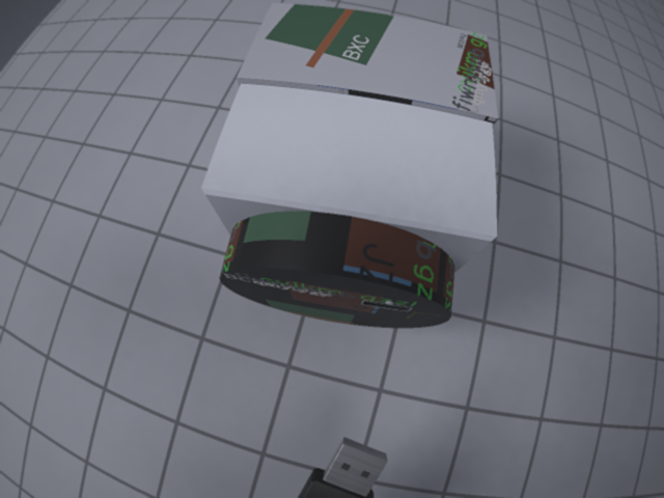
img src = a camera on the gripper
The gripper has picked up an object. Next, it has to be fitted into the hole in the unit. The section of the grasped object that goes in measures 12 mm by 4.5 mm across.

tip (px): x=365, y=448
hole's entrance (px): x=386, y=306
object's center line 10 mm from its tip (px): x=348, y=479
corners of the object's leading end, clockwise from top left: x=343, y=436, x=386, y=453, x=388, y=461, x=343, y=443
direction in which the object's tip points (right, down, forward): [0.42, -0.91, 0.06]
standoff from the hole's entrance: 37.7 mm
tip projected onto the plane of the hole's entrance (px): x=388, y=302
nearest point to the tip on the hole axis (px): x=364, y=445
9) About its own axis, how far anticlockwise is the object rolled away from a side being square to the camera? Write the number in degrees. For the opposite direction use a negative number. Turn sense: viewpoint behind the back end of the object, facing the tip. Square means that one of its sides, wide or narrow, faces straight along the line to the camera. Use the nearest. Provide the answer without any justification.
-13.2
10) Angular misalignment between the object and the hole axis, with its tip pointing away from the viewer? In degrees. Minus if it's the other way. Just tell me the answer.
-13.2
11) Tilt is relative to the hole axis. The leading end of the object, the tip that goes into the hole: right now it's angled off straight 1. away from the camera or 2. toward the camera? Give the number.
2
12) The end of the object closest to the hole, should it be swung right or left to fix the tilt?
It should be swung left.
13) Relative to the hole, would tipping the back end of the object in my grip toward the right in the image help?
Yes
